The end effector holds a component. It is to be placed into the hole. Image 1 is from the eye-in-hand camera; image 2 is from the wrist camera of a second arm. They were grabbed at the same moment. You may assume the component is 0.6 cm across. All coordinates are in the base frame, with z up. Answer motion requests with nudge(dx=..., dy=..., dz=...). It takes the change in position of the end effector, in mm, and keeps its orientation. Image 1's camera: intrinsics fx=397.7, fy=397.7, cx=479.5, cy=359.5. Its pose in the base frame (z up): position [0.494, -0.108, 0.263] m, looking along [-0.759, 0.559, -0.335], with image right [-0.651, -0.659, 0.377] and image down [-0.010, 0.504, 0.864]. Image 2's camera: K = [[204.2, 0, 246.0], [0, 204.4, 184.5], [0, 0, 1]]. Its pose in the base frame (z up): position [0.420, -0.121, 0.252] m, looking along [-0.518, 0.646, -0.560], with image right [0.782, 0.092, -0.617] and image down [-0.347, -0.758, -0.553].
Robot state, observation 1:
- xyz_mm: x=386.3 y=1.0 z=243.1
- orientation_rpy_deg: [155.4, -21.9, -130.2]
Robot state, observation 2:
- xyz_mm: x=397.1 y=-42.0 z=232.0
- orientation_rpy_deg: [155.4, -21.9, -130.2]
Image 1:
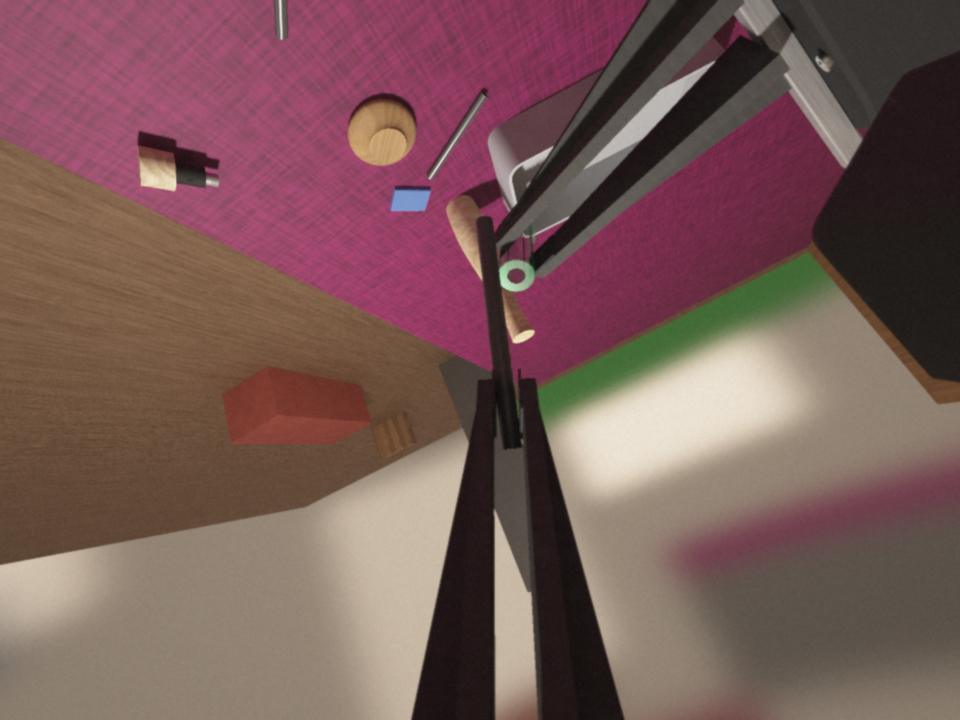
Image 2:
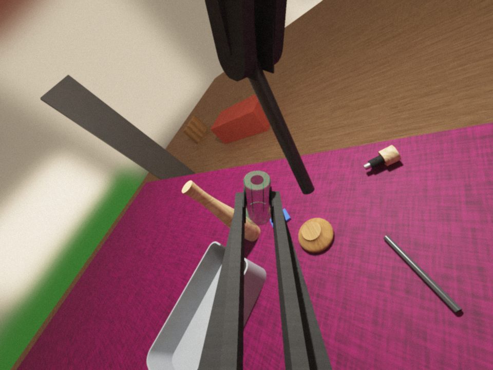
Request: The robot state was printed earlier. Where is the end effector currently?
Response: x=397.1 y=-42.0 z=232.0
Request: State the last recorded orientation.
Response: [155.4, -21.9, -130.2]
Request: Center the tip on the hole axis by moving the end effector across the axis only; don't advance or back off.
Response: nudge(dx=-20.8, dy=9.9, dz=14.3)
